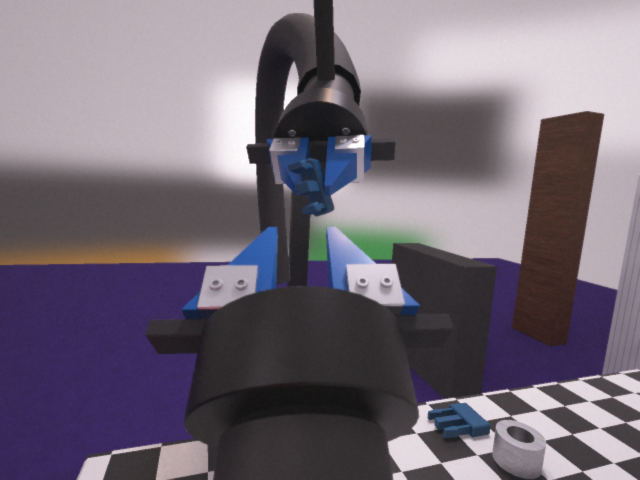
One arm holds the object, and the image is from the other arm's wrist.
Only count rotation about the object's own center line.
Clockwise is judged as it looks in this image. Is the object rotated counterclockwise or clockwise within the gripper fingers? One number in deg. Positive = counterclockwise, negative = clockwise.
17
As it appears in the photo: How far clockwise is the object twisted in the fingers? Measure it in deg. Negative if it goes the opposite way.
-17
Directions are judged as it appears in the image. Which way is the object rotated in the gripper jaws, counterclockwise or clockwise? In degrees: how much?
17 deg counterclockwise
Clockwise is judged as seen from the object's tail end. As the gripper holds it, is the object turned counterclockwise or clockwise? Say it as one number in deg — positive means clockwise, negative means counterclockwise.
17
